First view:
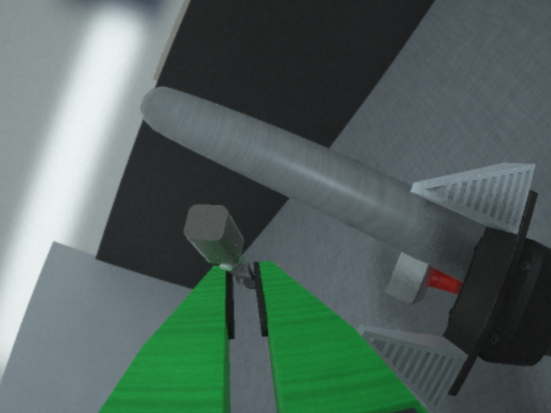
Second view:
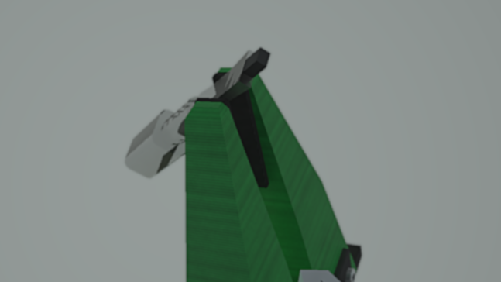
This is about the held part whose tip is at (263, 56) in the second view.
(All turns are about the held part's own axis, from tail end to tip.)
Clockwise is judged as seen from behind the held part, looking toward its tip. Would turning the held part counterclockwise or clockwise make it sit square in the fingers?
counterclockwise

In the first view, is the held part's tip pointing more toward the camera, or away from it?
away

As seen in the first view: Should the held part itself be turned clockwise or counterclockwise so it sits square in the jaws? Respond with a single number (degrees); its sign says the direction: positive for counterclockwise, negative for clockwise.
15
